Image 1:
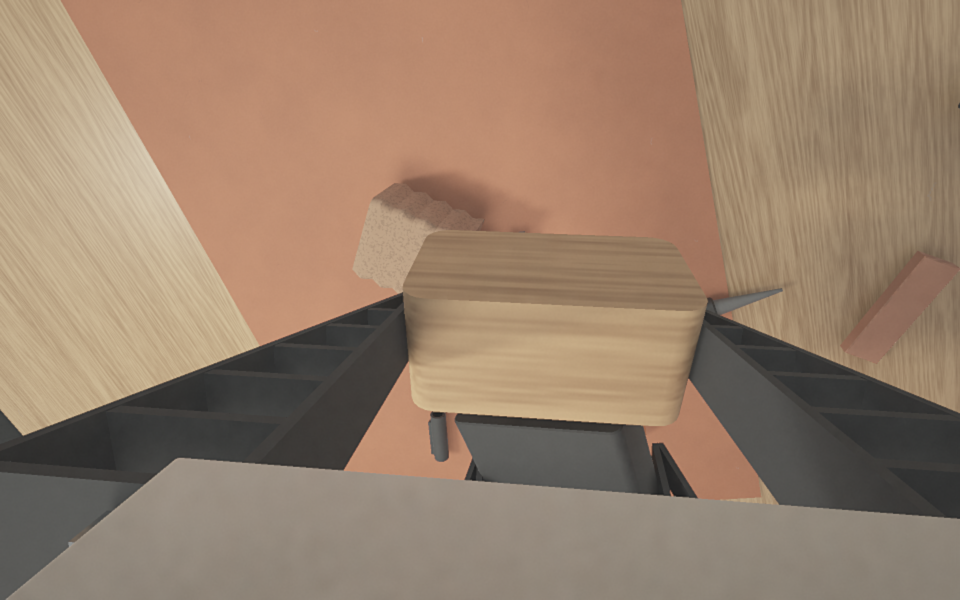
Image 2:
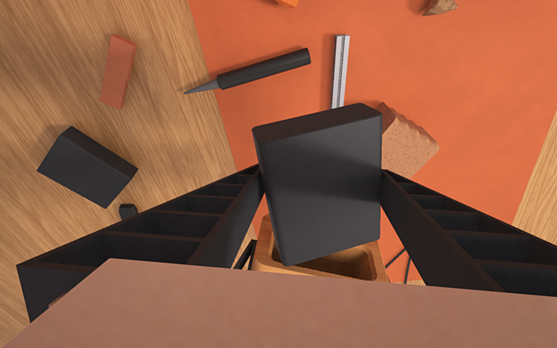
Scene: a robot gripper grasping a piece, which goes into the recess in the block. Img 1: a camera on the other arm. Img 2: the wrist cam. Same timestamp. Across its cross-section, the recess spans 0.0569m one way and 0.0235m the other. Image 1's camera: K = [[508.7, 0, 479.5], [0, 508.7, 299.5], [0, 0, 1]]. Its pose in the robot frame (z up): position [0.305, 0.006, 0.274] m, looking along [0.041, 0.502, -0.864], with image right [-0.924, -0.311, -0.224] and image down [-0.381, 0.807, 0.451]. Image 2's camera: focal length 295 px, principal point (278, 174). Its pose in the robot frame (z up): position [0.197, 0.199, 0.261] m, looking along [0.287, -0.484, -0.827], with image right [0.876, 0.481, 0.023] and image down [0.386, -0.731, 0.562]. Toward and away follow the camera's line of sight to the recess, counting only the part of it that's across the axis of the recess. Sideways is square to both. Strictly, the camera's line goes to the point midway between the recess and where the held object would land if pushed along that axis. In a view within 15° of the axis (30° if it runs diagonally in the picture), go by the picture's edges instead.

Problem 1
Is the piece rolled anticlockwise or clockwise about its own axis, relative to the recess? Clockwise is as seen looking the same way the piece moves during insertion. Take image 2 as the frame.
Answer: anticlockwise
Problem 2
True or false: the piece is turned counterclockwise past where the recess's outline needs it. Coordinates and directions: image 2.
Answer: True
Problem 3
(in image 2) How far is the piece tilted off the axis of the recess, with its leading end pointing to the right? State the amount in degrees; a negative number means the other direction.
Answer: 18.8
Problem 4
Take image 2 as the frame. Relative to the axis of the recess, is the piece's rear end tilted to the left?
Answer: yes
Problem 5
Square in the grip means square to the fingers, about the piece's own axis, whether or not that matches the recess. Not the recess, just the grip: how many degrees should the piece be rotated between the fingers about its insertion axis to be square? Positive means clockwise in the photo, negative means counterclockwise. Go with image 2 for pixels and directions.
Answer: 20.1°
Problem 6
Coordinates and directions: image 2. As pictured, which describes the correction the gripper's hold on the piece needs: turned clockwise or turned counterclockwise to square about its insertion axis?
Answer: It needs to be turned clockwise.
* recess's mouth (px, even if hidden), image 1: (539, 378)
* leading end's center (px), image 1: (538, 402)
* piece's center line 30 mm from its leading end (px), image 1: (563, 468)
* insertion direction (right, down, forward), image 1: [0.00, -0.87, -0.49]
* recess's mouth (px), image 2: (322, 252)
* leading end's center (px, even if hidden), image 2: (326, 240)
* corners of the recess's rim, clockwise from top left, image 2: (275, 228), (367, 247), (374, 279), (271, 258)
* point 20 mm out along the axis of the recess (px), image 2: (332, 226)
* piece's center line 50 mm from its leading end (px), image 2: (318, 160)
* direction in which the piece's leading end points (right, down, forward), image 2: [0.15, 0.86, 0.49]
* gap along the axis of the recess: 10 mm
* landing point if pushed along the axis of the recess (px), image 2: (322, 252)
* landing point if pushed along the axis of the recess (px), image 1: (540, 378)
